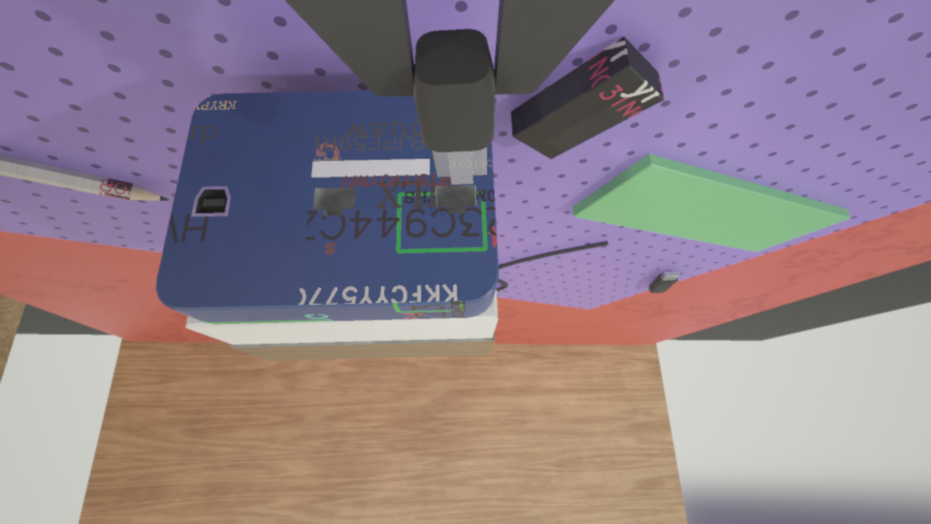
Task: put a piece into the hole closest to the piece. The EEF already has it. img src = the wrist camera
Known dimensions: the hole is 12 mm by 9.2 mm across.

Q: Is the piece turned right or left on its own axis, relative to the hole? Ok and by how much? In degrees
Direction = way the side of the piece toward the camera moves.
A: 0°

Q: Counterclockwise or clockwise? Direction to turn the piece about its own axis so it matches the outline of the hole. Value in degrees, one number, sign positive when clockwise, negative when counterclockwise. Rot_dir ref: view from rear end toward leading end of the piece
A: 0

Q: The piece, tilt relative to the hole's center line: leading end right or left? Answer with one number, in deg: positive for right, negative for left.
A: 3

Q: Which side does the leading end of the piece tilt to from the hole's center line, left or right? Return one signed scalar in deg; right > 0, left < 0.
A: 3

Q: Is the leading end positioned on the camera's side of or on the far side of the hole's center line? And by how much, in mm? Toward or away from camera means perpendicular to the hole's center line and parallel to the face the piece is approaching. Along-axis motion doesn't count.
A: camera's side, 5.7 mm

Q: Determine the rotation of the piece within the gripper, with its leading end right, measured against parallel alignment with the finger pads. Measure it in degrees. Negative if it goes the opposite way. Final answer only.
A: 3
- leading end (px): (461, 164)
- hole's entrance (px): (455, 195)
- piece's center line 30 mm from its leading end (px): (453, 70)
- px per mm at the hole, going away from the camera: 3.0
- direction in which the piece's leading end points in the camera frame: [0.04, 0.35, 0.94]
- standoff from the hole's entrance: 26.2 mm
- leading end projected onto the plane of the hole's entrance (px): (462, 213)
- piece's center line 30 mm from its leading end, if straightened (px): (461, 70)
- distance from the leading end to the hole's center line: 6.0 mm
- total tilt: 3°
